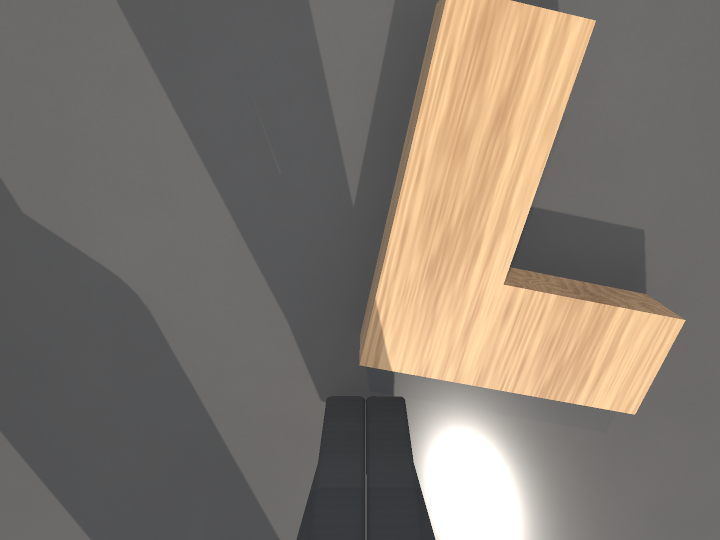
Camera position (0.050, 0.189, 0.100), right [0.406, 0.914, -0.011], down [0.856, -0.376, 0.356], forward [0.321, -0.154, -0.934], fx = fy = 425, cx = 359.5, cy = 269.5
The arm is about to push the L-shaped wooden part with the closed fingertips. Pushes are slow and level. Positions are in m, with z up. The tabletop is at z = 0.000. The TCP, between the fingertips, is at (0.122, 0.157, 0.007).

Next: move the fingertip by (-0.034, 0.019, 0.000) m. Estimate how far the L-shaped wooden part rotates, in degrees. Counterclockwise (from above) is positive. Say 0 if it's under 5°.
-24

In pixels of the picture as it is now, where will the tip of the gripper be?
(383, 288)

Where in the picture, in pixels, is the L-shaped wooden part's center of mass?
(493, 258)

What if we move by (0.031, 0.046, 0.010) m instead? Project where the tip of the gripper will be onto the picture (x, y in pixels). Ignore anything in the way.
(579, 479)

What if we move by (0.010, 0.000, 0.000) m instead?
(379, 445)

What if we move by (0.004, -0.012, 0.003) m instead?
(331, 452)
